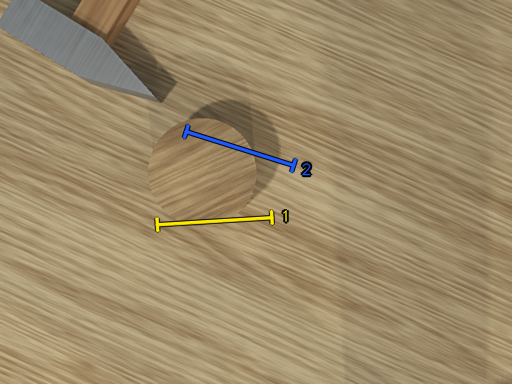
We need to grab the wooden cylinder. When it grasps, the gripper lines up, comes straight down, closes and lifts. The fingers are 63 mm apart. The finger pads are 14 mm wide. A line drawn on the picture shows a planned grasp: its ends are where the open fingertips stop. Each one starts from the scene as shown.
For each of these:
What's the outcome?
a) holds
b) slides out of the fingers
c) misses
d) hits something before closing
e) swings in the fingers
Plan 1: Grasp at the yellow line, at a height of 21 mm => b
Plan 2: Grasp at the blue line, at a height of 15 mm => d
